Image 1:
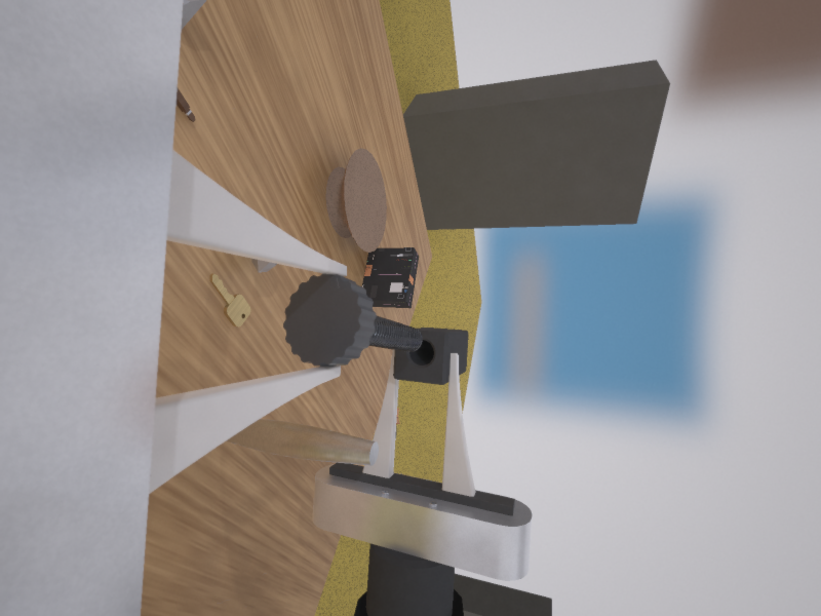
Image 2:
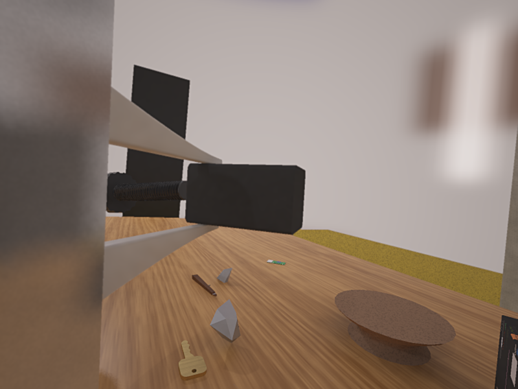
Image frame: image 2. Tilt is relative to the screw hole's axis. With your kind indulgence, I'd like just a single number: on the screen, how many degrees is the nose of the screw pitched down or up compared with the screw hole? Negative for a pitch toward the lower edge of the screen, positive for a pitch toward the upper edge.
+4°

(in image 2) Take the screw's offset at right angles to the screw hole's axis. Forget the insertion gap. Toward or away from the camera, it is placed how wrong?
Too far away from the camera

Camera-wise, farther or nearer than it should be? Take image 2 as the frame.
Farther

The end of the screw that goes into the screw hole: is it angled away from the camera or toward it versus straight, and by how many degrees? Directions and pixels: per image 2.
Toward the camera, 8°

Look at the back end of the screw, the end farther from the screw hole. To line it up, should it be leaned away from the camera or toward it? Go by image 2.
Toward it

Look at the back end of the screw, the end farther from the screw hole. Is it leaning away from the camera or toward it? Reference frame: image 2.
Away
